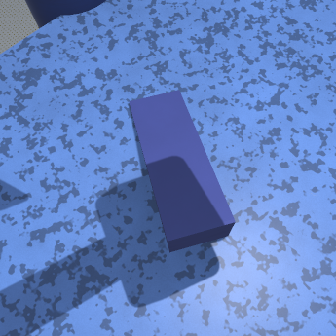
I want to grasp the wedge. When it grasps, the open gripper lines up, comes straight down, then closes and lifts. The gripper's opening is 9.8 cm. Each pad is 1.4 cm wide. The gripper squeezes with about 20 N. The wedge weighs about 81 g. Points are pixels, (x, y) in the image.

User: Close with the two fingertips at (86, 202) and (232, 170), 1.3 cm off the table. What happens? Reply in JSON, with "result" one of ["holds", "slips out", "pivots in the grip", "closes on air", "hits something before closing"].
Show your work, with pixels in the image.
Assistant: Way in: clear.
The fingers overlap it by 1.3 cm from their tips.
Width at the pads: 3.9 cm
Once gripped, the pads press on it head-on.
Weight: about 81 g
Center of mass: (181, 179), 0.2 cm horizontally from the middle of where it's gripped
The pads can hold that.
Answer: {"result": "holds"}
